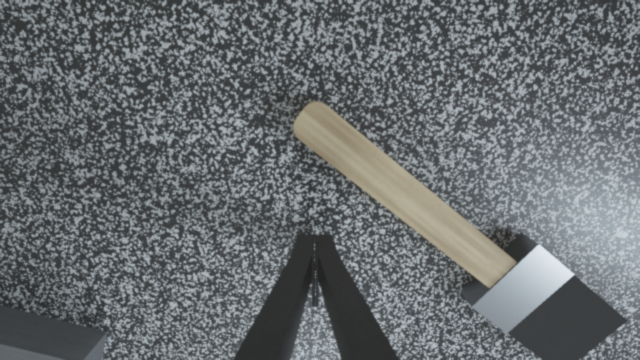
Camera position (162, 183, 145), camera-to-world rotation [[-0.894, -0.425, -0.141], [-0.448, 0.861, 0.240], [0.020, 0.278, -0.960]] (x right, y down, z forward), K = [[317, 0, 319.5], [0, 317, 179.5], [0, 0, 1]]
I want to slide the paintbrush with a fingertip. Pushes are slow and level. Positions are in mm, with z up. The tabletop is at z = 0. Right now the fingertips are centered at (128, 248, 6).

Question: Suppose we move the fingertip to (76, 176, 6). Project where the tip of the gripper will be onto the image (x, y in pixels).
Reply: (489, 163)

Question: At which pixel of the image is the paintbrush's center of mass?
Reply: (487, 261)

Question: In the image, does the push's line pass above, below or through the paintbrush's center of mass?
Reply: Above it

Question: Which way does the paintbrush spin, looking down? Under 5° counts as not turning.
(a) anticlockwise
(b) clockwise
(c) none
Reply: b

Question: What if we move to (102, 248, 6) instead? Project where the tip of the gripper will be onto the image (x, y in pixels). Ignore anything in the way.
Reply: (362, 267)

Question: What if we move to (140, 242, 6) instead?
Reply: (298, 226)
